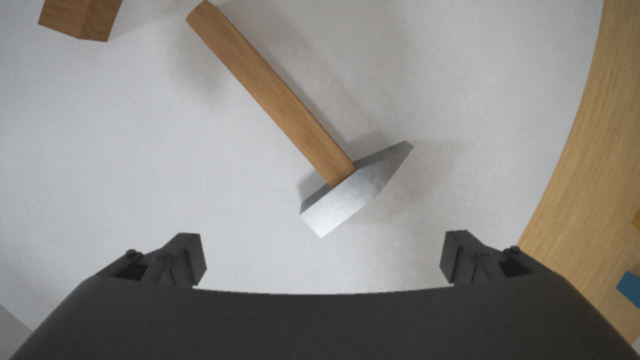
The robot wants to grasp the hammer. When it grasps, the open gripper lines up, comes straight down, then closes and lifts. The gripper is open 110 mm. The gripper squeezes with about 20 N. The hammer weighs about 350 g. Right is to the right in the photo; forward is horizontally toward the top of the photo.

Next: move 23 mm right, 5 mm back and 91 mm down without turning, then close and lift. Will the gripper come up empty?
No.

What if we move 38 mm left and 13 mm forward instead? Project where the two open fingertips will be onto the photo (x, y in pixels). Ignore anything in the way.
[131, 221] and [363, 225]

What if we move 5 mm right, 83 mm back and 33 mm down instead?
[248, 328] and [408, 326]

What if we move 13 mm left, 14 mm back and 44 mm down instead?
[212, 233] and [392, 233]

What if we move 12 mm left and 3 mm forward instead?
[179, 243] and [418, 244]
